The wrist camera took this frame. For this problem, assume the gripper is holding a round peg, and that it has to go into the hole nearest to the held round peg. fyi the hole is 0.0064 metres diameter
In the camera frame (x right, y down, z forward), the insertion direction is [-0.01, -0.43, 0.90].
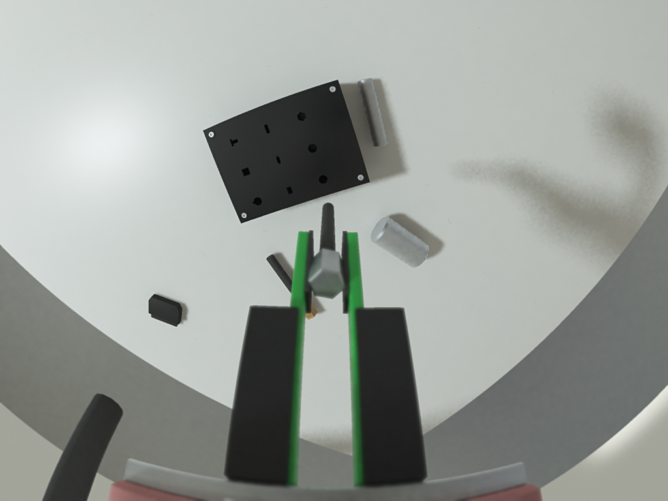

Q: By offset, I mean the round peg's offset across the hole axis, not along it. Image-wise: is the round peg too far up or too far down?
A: Too far up

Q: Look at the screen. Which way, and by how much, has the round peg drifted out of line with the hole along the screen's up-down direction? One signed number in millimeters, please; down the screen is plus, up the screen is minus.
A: -1.6 mm
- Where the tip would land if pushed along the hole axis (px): (328, 177)

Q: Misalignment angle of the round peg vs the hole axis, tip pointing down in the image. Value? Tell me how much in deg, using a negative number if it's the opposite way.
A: 0
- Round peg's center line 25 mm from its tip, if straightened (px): (327, 225)
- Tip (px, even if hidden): (328, 207)
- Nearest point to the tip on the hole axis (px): (320, 210)

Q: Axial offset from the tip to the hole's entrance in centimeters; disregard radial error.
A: Can't tell exactly when looking along the axis: probably 6.80 to 9.20 cm. A side view would help.

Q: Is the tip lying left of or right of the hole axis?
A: Right

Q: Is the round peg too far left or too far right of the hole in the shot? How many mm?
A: Right, 4.0 mm
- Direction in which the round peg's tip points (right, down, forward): [-0.01, -0.43, 0.90]
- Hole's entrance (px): (323, 179)
